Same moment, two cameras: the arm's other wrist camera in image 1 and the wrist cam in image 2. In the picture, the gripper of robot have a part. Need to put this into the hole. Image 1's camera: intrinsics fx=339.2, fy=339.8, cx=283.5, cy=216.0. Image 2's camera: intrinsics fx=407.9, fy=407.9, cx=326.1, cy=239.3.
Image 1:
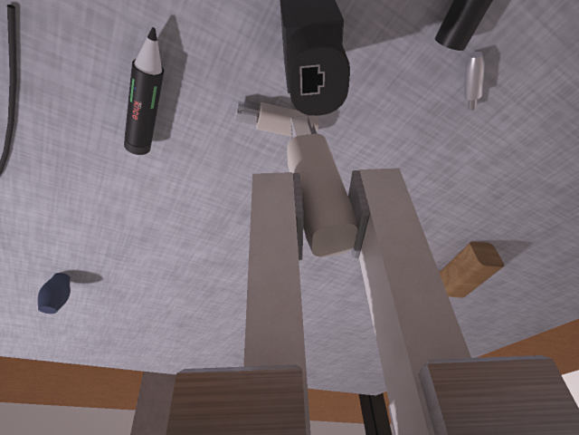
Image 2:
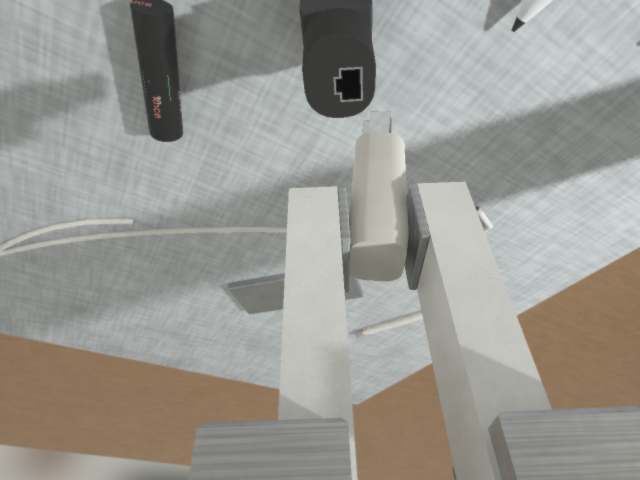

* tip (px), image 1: (299, 128)
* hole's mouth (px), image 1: (310, 80)
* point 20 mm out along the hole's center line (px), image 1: (314, 104)
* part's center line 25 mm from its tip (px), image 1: (311, 169)
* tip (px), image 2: (379, 126)
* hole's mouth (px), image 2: (351, 84)
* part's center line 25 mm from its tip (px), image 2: (378, 176)
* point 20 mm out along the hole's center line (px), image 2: (353, 113)
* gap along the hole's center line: 32.8 mm
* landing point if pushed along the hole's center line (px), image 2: (371, 77)
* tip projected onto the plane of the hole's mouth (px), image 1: (293, 87)
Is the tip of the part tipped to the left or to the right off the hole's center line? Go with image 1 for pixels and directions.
left
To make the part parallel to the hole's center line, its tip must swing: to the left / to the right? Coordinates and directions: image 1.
right
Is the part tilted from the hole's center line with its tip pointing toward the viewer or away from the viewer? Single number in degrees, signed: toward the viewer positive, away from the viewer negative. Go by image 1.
+1
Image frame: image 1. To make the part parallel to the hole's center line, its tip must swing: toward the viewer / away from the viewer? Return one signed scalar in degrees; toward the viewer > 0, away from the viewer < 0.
-1
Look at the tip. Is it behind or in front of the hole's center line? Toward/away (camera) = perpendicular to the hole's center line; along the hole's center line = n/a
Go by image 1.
behind
